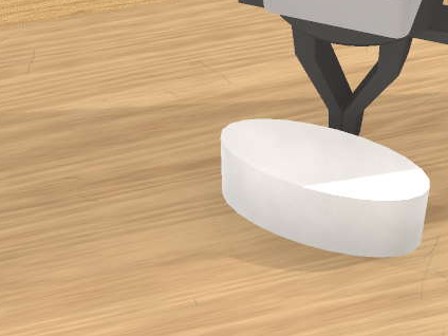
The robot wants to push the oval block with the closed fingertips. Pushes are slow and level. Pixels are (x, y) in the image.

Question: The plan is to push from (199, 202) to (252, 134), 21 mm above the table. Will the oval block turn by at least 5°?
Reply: Yes
